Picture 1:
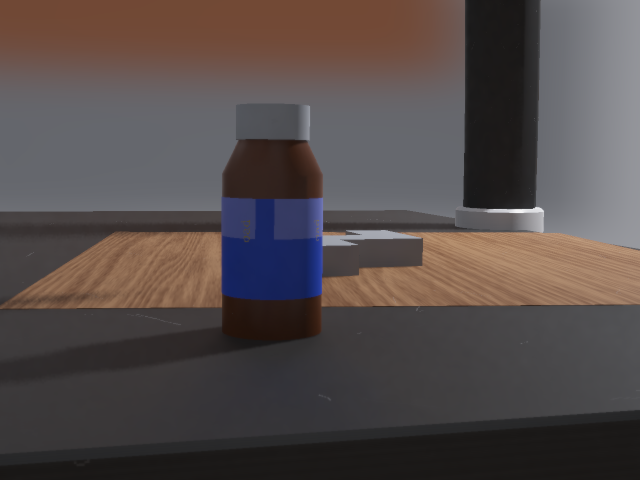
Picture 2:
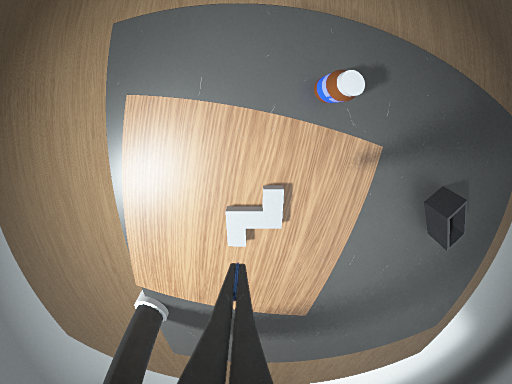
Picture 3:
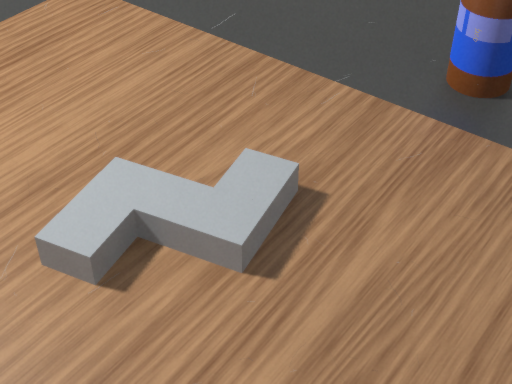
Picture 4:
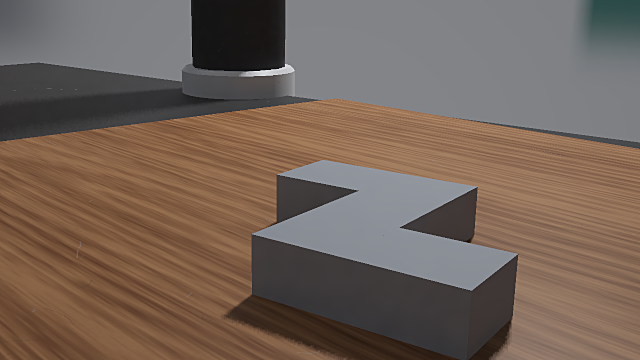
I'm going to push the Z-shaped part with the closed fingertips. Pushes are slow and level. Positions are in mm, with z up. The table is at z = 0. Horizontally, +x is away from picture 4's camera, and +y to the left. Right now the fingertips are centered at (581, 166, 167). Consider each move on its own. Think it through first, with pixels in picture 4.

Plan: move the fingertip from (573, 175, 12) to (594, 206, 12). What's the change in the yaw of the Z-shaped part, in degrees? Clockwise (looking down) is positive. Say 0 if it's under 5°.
Center of mass: (376, 234)
Path: (492, 250) to (377, 224)
The line of the push goes through the center of mass.
That leaves almost no lever to turn it.
Answer: 0

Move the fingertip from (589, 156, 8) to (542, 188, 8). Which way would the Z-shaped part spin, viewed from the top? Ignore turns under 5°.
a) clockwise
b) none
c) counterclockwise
Center of mass: (376, 234)
Path: (542, 245) to (463, 309)
Looking along the push, its line passes 44 mm left of the center of mass.
Pushing on the left turns it clockwise.
Answer: a
